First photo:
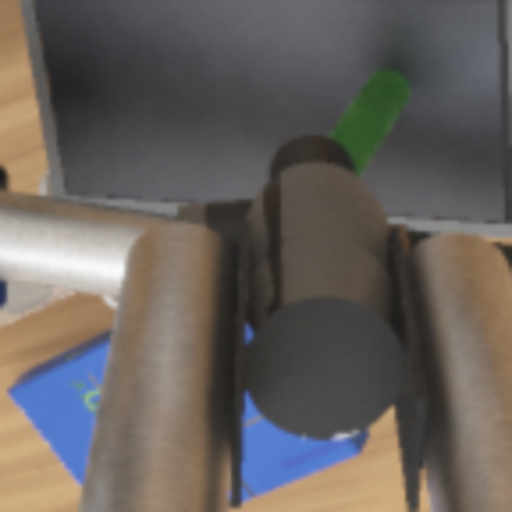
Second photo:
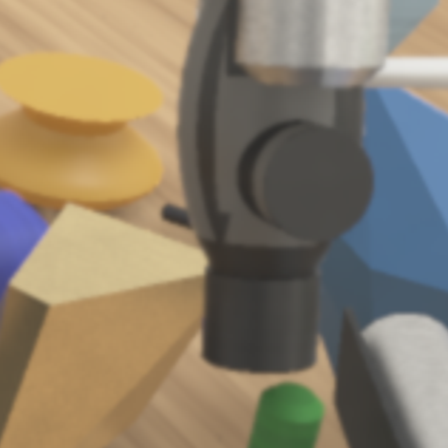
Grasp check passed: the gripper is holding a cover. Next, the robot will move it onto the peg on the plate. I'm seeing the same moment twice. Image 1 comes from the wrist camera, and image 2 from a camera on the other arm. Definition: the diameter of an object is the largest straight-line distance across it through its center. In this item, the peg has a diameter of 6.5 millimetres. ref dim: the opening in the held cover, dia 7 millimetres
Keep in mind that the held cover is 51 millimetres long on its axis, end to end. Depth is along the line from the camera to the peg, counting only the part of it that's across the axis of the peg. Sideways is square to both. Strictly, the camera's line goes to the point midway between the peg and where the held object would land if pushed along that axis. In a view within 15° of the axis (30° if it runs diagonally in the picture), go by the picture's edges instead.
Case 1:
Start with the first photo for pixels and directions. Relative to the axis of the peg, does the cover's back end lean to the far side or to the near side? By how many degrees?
Near side, 14°
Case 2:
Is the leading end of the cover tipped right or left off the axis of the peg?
Left
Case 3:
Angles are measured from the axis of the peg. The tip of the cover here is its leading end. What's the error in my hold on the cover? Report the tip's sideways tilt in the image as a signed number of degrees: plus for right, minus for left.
-13°
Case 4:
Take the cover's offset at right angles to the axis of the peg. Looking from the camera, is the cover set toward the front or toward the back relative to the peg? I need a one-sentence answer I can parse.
It is set toward the front.
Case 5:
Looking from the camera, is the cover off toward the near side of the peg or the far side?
Near side
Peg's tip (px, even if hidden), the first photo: (318, 194)
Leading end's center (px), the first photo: (312, 175)
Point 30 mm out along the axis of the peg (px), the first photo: (239, 312)
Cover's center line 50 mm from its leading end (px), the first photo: (323, 364)
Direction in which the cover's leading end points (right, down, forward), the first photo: [0.00, -0.40, 0.91]
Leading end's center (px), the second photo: (258, 361)
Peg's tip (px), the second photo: (294, 393)
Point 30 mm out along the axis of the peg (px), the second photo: (367, 105)
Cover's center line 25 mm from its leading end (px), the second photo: (271, 95)
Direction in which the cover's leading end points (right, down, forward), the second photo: [-0.02, 0.98, 0.21]
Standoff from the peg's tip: 3.1 mm
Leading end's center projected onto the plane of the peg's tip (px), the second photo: (252, 388)
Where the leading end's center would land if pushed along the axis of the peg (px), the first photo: (319, 164)
